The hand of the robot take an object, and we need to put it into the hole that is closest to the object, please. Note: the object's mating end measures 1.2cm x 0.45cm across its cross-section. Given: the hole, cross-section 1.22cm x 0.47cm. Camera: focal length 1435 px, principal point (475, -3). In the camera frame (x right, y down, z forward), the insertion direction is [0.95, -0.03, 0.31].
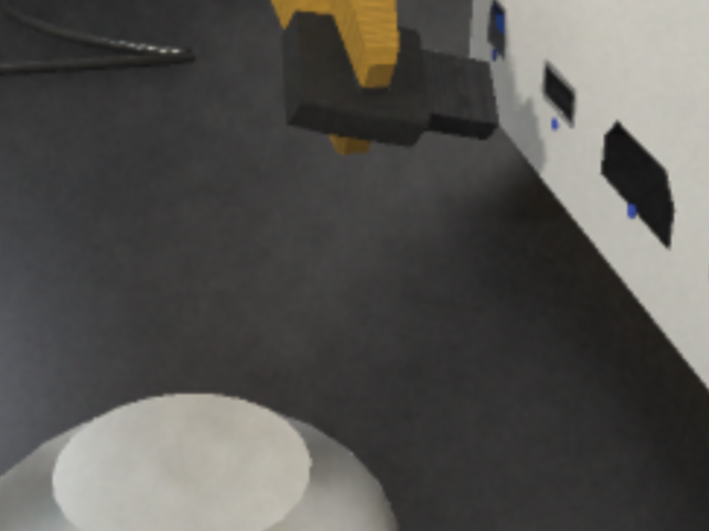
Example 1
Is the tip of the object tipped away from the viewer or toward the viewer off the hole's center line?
Away
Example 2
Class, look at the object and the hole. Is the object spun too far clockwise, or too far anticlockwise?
clockwise
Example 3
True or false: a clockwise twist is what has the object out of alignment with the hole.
True
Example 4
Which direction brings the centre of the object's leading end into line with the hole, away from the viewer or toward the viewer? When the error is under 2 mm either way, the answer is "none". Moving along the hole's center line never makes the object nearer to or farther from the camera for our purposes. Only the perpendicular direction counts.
none
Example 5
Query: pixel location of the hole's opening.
(558, 93)
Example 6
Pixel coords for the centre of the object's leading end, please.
(489, 100)
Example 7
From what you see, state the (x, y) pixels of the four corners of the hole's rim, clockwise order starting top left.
(546, 64), (575, 94), (572, 123), (543, 92)
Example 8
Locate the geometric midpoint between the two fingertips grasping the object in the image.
(368, 110)
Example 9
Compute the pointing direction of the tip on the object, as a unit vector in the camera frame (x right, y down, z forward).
[0.90, 0.18, 0.40]
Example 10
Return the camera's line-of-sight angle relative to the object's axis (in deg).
65.2 degrees
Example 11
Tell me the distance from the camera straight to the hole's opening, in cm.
22.2 cm
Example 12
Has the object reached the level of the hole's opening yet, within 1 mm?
No
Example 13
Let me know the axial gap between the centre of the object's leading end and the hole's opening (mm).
12 mm
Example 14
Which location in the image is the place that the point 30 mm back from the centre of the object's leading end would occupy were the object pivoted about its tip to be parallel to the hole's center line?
(293, 112)
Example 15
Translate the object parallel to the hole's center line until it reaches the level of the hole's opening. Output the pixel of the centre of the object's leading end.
(560, 96)
